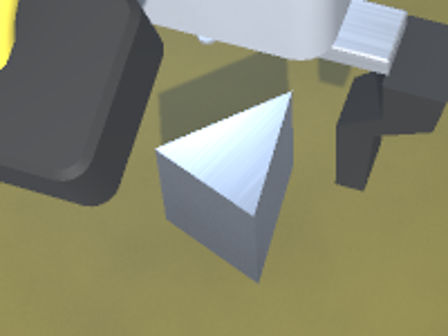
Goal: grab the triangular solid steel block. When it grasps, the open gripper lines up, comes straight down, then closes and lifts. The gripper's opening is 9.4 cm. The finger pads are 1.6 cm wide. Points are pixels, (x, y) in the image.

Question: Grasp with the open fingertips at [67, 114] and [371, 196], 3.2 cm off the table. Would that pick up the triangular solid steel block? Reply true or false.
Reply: true
